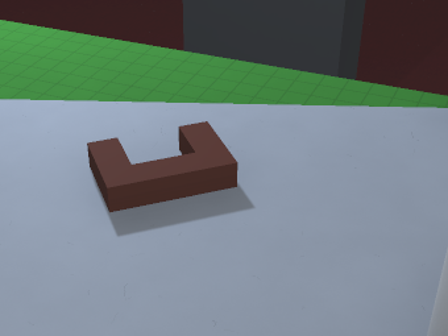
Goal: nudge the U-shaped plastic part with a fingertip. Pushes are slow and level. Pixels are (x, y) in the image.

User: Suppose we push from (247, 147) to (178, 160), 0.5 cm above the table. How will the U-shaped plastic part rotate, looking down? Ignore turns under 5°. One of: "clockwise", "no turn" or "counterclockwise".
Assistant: counterclockwise
